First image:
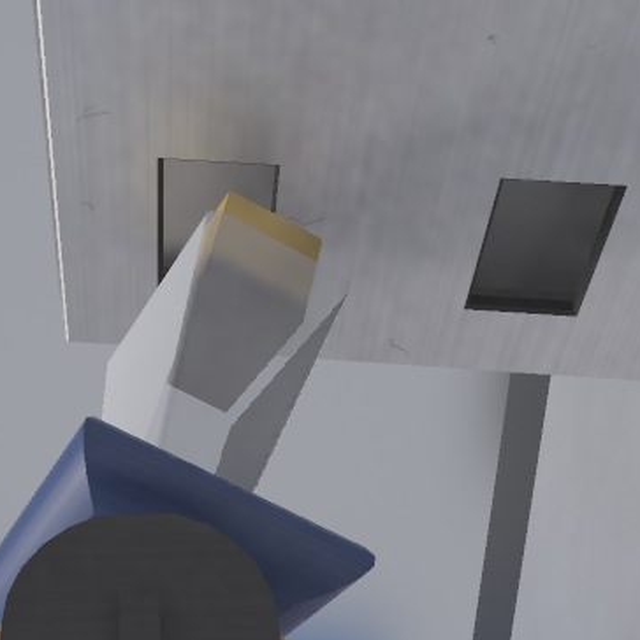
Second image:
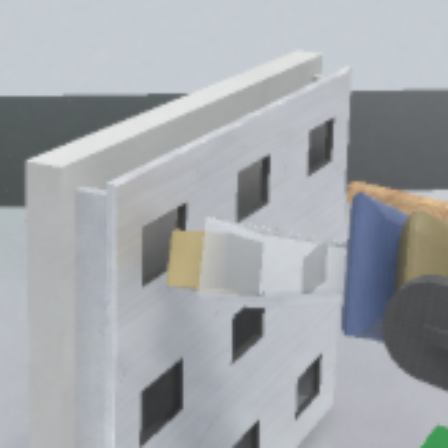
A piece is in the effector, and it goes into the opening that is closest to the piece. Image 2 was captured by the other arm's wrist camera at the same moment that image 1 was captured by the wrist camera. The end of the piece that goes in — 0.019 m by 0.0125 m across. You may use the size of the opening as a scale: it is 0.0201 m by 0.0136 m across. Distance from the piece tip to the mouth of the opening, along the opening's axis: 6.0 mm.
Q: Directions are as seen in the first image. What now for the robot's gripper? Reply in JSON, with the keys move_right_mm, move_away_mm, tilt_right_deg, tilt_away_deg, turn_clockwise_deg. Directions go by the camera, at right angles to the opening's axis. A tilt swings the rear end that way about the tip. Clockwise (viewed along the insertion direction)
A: {"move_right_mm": -3.5, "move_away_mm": 0.4, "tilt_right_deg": 8, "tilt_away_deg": 0, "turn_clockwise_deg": -25}

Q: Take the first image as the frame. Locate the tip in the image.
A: x=240, y=262

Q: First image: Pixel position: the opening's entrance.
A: x=215, y=230

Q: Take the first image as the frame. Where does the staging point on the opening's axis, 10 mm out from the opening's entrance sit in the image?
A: x=209, y=285

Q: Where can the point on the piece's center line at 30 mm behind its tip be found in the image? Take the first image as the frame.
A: x=187, y=444

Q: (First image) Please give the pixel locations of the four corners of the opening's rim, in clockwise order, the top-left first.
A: x=161, y=161, x=275, y=168, x=263, y=293, x=161, y=286

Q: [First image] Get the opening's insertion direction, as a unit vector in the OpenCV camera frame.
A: [0.10, -0.80, 0.59]

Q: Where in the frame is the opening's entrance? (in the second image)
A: x=164, y=243

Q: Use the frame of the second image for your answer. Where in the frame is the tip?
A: x=187, y=261

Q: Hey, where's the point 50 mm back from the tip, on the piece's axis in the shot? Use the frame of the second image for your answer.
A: x=390, y=273

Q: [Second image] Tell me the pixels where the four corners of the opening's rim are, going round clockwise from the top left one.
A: x=143, y=228, x=185, y=204, x=184, y=257, x=142, y=285

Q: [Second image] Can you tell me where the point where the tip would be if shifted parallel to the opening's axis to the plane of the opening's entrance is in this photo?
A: x=165, y=257

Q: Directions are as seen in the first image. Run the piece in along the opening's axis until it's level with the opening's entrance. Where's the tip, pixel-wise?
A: x=242, y=230

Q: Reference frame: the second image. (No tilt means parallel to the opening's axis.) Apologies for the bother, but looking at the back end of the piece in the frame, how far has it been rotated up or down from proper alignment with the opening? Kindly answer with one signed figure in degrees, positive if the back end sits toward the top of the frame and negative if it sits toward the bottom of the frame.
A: +7°

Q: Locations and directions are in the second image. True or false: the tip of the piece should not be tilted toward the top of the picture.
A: False
